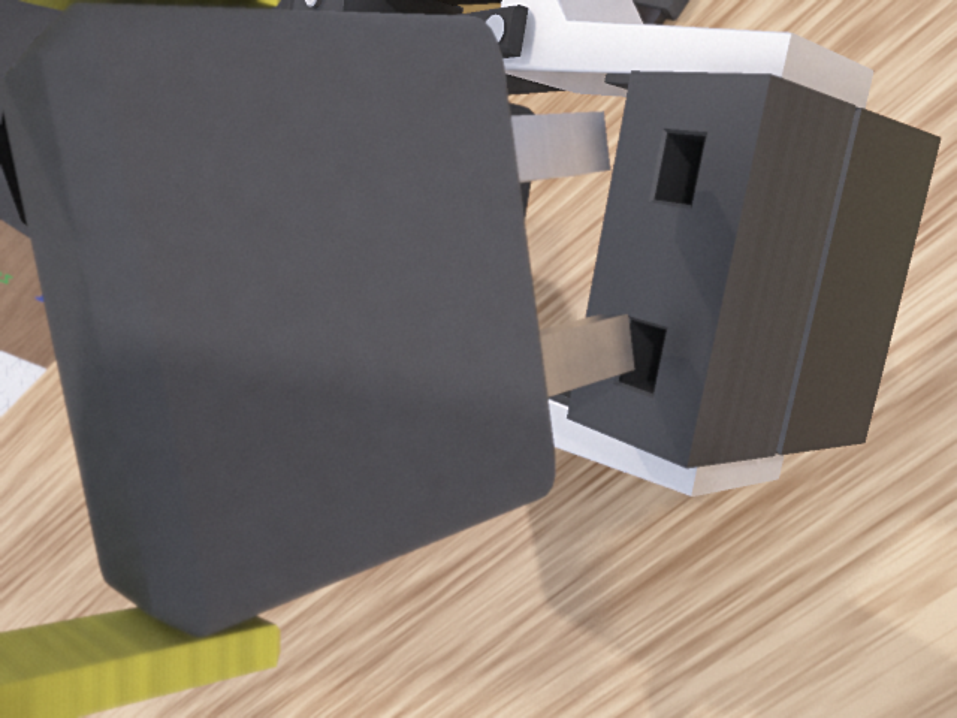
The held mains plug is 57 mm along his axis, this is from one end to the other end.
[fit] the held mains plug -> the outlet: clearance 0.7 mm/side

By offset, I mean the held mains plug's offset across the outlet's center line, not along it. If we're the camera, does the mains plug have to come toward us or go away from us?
toward us
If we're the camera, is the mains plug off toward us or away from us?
away from us
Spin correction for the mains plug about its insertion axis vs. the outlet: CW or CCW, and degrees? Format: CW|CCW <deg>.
CW 13
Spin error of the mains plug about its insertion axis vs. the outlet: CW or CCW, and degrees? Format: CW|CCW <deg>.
CCW 13
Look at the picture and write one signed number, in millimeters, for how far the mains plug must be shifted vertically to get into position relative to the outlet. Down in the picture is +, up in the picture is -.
+2 mm
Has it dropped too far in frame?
No
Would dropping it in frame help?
Yes
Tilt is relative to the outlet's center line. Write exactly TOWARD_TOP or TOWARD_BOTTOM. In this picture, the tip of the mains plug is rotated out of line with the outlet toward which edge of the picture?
TOWARD_TOP
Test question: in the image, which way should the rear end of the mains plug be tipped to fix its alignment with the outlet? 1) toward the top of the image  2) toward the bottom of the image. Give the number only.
1
